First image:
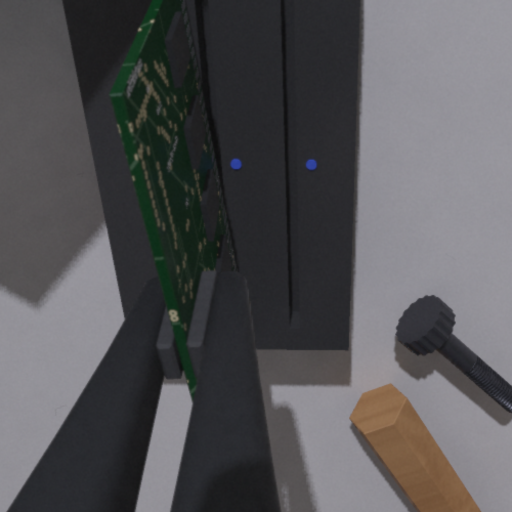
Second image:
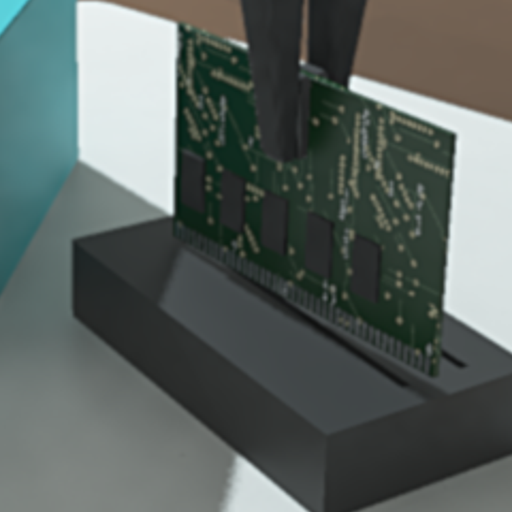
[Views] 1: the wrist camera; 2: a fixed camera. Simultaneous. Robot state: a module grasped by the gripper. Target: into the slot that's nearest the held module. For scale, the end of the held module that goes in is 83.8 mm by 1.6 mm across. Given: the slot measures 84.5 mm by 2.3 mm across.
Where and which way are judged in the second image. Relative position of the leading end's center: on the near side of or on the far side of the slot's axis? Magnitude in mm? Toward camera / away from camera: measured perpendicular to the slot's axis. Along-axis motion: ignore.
Near side, 3.4 mm
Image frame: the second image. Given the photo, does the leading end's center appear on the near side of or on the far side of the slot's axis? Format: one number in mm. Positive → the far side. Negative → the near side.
-3.4
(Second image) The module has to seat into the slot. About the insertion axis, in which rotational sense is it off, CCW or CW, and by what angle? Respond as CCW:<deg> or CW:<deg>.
CCW:5
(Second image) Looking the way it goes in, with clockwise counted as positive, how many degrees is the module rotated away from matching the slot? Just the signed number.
-5
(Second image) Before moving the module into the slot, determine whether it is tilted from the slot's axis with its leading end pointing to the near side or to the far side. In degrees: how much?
Near side, 1 degree
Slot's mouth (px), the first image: (215,163)
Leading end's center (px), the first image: (217,187)
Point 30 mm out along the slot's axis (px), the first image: (195,255)
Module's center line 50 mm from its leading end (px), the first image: (186,362)
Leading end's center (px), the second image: (295,301)
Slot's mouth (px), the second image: (282,301)
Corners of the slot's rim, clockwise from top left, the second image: (177,232), (186,230), (406,382), (397,385)
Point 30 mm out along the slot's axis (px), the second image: (287,169)
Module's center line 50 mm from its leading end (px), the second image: (305,73)
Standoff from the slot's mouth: 1.8 mm
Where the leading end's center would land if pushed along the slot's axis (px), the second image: (294,309)
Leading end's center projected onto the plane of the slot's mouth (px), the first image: (218,182)
